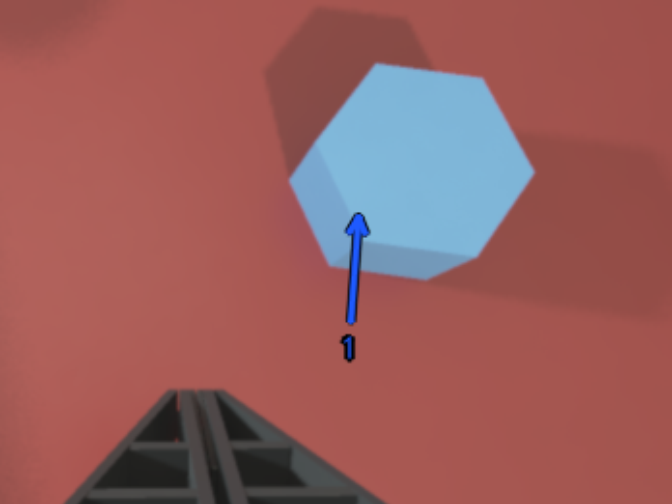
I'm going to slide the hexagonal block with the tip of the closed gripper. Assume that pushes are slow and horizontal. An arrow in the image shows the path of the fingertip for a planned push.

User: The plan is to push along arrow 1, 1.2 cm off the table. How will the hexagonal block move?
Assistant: It slides, and turns clockwise by about 15° (seen from above).
